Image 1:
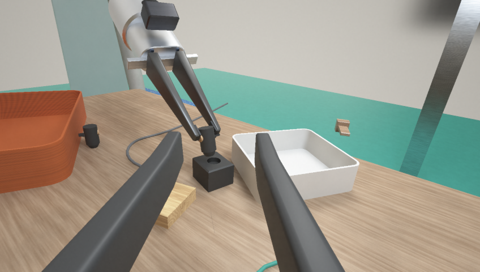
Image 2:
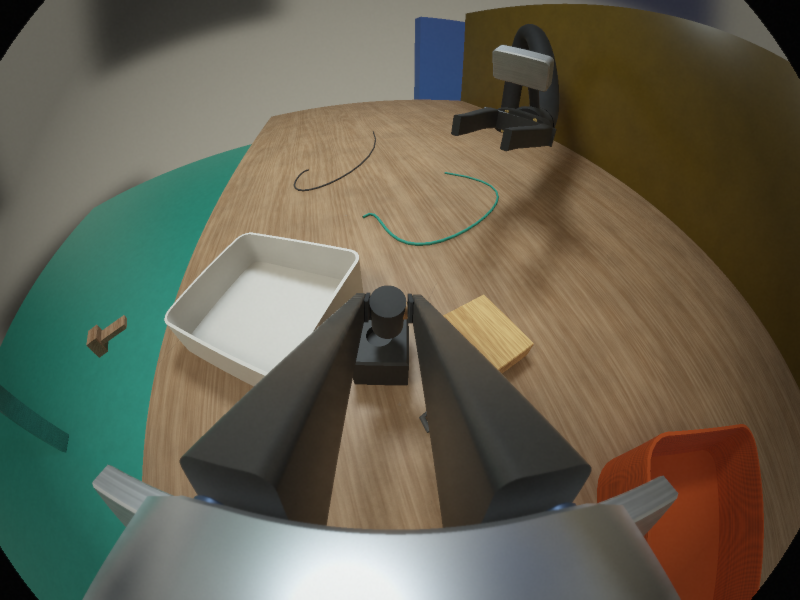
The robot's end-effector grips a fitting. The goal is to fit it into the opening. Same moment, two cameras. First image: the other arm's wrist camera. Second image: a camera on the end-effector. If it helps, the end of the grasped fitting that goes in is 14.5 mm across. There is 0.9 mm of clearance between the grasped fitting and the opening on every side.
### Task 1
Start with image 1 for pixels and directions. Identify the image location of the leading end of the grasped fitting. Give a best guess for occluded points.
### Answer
(209, 155)
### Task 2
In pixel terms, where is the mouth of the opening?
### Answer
(213, 160)
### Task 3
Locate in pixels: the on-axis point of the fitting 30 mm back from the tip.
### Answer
(205, 130)
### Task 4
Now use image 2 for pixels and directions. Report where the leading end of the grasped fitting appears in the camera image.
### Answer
(387, 328)
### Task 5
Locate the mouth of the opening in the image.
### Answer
(379, 335)
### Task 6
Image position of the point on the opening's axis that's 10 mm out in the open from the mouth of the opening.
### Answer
(378, 325)
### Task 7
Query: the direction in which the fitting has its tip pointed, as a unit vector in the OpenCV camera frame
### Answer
[-0.03, 0.48, 0.88]
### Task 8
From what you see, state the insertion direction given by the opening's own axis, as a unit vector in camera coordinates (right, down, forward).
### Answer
[0.01, 0.67, 0.74]
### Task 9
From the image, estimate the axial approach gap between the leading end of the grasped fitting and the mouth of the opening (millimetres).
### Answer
8 mm
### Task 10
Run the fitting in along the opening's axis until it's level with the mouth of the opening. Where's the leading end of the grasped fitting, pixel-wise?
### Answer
(387, 336)
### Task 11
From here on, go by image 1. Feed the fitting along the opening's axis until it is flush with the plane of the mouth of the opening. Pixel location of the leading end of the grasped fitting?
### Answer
(209, 161)
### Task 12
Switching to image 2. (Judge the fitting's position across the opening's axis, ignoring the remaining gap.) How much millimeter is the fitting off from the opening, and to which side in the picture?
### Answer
5 mm to the right
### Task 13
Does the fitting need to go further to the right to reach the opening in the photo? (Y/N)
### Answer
N
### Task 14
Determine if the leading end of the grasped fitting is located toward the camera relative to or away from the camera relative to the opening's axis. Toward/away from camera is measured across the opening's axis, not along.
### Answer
Toward
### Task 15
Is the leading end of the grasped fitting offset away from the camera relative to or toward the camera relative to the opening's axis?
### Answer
Toward
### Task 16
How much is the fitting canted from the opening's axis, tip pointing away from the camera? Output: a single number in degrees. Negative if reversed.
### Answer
13.4
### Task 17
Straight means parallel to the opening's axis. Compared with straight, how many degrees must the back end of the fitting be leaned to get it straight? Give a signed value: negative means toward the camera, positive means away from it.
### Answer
+13.4°
